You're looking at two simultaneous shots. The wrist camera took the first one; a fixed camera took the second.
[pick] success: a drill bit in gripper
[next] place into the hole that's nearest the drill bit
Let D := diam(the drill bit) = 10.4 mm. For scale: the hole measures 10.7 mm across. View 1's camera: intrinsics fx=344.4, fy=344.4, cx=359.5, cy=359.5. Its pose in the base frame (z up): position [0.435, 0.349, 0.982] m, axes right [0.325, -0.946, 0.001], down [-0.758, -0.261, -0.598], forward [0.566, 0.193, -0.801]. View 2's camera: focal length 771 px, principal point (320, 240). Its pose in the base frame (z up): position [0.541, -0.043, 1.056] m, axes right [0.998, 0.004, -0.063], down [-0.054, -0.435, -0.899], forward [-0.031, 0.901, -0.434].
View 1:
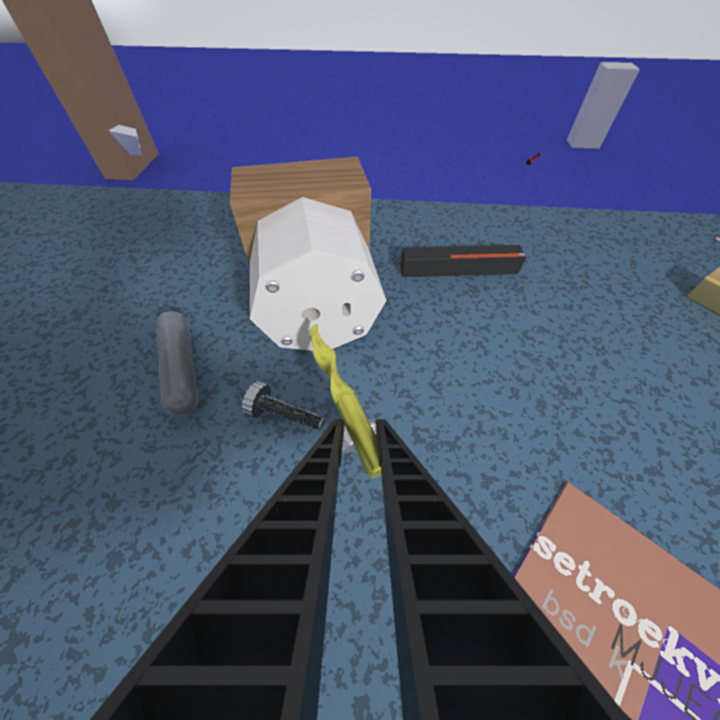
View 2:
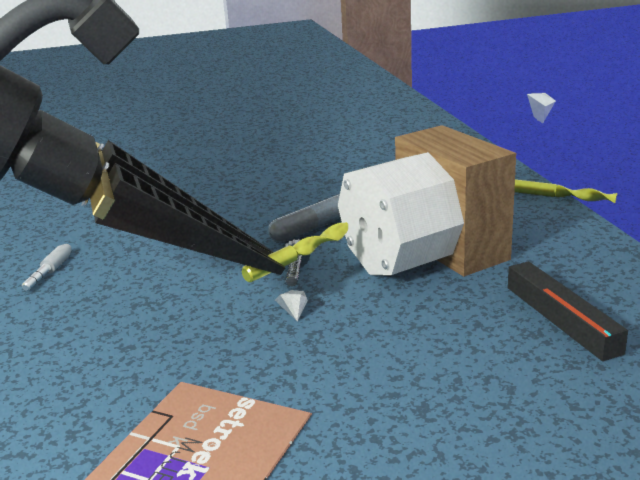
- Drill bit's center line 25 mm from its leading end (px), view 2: (317, 241)
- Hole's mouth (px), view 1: (310, 314)
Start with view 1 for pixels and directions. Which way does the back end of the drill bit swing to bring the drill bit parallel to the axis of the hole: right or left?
Left
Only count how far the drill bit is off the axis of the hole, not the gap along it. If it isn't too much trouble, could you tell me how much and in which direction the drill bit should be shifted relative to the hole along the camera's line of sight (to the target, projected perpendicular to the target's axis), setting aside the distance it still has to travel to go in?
1 mm away from the camera
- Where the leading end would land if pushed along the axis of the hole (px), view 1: (310, 312)
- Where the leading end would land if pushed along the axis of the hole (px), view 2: (363, 222)
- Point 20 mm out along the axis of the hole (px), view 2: (337, 232)
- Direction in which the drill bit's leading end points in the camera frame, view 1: [-0.40, -0.74, 0.54]
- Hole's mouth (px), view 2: (363, 224)
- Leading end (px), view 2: (345, 228)
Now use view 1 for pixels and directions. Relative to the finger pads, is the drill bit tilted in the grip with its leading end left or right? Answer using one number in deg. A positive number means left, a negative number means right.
23.6
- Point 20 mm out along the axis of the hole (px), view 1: (315, 341)
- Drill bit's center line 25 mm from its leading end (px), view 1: (330, 366)
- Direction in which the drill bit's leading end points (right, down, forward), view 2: [0.74, -0.35, 0.58]
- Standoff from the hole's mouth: 14 mm
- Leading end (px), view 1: (313, 330)
